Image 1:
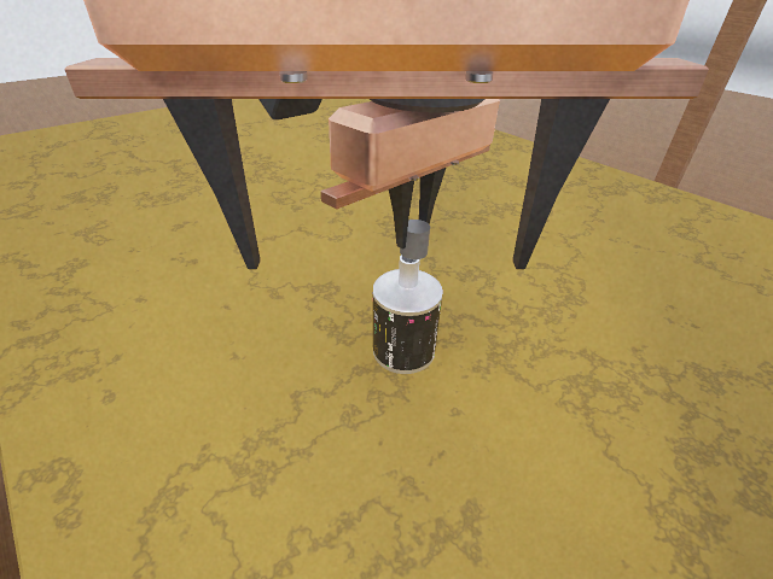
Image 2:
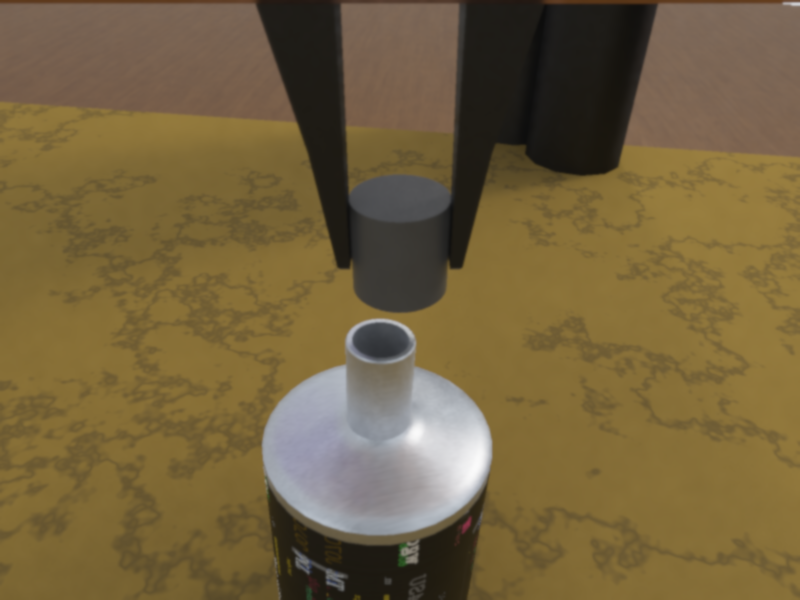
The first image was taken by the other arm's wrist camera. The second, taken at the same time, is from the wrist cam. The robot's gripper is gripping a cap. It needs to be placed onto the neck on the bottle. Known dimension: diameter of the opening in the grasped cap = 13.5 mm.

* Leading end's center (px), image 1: [413, 252]
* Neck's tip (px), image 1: [409, 257]
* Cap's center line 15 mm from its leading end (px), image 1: [415, 231]
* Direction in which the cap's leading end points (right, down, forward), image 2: [0.00, 0.81, 0.59]
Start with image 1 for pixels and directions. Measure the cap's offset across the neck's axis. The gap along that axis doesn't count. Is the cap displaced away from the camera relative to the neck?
No
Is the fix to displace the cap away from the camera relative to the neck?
Yes
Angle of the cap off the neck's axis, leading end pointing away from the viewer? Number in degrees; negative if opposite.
-2
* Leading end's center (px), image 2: [400, 285]
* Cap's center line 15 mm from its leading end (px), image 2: [400, 213]
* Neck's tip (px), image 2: [380, 339]
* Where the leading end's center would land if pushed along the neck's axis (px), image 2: [398, 321]
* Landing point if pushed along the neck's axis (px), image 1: [412, 263]
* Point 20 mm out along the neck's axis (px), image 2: [383, 246]
